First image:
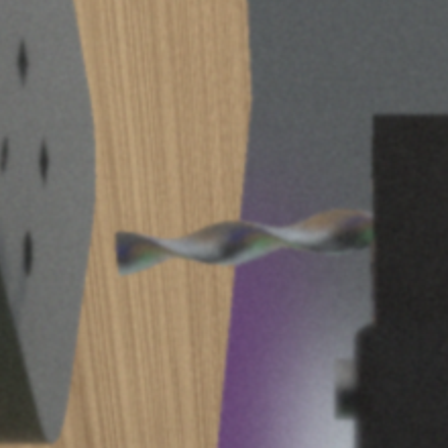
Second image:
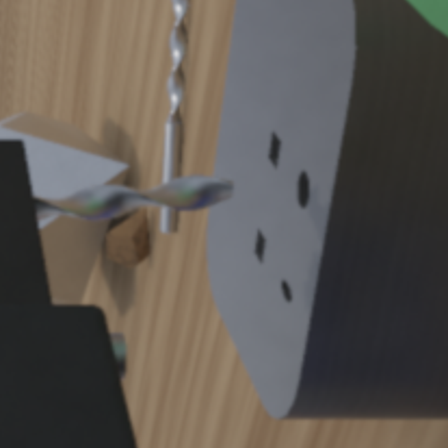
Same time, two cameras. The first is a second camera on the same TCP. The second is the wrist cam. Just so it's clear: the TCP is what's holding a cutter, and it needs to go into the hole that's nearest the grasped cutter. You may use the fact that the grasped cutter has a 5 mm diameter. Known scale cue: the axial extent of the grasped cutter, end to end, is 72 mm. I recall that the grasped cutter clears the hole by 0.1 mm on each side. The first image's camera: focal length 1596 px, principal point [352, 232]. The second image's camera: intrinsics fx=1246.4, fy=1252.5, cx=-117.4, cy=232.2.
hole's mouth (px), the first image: [28, 253]
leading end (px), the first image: [118, 253]
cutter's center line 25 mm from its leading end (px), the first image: [338, 232]
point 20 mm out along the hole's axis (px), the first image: [205, 253]
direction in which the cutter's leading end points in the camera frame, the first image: [-0.99, 0.10, 0.08]
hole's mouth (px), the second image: [303, 189]
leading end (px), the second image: [230, 189]
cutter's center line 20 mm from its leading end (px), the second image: [85, 204]
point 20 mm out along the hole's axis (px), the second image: [159, 189]
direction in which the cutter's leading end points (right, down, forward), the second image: [0.99, -0.10, -0.08]
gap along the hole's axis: 10.1 mm
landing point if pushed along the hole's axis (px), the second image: [303, 189]
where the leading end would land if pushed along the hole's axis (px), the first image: [28, 253]
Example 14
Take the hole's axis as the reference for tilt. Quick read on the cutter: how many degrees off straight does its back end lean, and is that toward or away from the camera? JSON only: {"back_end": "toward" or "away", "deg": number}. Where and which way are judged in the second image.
{"back_end": "away", "deg": 4}
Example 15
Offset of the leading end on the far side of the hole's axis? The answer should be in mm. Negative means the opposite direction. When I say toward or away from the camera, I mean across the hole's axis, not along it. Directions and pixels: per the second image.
0.0
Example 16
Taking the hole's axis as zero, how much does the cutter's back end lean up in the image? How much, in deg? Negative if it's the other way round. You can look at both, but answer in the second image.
-6
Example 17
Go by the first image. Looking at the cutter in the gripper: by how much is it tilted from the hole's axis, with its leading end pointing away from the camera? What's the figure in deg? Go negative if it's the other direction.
5
